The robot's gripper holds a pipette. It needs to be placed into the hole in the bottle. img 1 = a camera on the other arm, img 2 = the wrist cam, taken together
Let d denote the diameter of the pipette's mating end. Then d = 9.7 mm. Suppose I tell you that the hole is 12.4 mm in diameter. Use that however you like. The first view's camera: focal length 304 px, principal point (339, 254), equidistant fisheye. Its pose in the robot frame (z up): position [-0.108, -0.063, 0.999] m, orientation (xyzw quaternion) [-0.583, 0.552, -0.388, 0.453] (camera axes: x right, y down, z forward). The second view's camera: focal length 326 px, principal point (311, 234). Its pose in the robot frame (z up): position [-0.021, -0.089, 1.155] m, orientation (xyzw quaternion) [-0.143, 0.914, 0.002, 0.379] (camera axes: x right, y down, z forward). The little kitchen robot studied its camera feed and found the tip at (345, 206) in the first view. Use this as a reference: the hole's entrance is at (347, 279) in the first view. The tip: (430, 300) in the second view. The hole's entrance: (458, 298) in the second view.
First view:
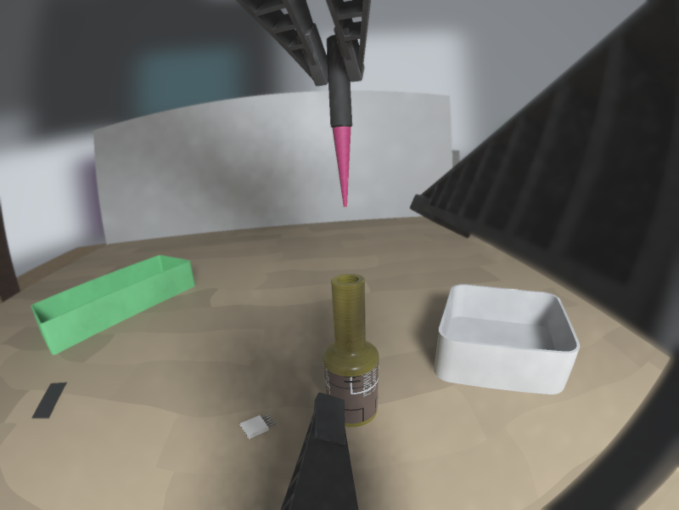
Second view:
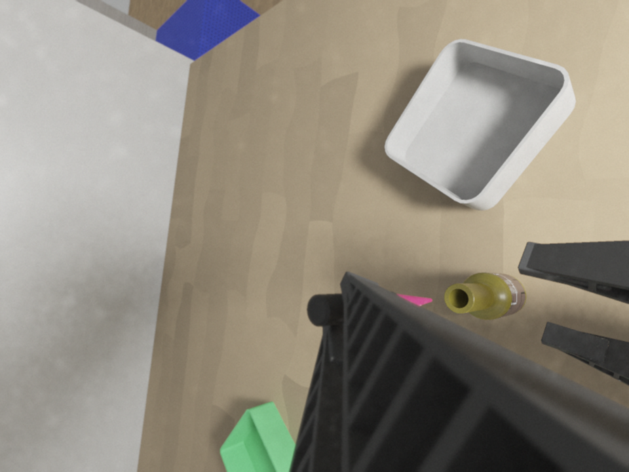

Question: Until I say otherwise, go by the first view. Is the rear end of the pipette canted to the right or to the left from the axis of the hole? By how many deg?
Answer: 0°
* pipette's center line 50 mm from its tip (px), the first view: (340, 111)
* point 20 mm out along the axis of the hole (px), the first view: (346, 244)
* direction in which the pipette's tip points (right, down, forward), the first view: [0.05, 0.96, 0.29]
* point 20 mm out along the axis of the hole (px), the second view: (446, 299)
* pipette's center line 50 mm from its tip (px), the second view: (381, 304)
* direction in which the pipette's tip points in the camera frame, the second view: [0.69, 0.10, 0.71]
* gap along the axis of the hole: 40 mm
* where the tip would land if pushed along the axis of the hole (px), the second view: (457, 297)
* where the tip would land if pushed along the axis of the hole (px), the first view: (348, 278)
